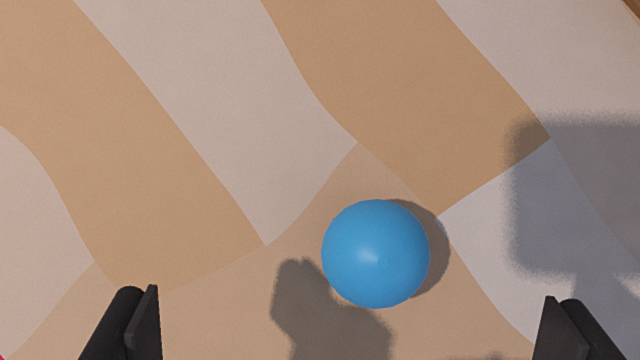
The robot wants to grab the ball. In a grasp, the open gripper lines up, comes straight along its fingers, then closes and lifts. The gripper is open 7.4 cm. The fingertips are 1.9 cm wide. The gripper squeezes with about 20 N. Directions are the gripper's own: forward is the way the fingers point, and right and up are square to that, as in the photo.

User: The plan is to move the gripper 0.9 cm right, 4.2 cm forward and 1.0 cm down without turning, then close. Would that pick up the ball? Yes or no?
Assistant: Yes
